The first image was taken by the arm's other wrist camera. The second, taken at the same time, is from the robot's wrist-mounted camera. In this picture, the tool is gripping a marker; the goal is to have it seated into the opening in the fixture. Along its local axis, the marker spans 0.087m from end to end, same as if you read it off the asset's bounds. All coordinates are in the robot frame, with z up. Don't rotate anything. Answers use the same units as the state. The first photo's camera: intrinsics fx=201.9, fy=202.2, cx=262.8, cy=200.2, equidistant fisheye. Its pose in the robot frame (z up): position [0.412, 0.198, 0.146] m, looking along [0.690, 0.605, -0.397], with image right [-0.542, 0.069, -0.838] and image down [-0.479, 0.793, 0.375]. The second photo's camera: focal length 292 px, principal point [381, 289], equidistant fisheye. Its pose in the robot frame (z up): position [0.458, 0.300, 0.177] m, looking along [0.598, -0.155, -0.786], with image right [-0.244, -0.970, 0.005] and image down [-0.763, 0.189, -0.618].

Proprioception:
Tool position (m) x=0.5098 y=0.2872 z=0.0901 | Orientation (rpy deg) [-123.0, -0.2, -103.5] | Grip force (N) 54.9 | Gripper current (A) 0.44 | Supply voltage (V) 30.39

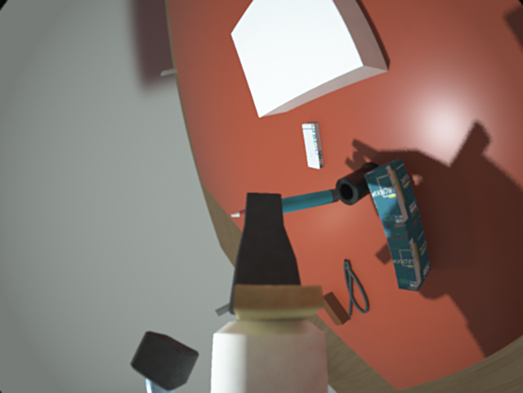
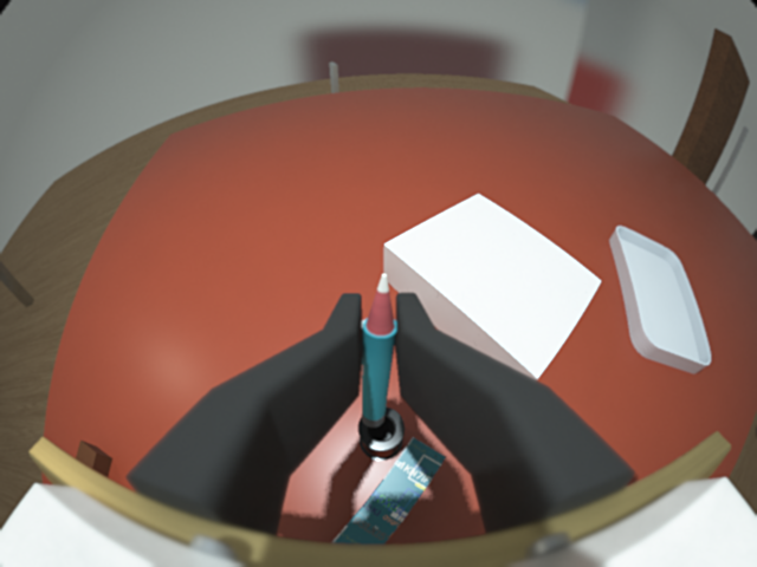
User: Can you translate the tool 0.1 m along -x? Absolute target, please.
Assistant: x=0.4098 y=0.2872 z=0.0901
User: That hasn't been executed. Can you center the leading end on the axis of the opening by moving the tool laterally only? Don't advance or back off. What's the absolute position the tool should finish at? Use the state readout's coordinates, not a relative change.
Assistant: x=0.5050 y=0.2840 z=0.0901
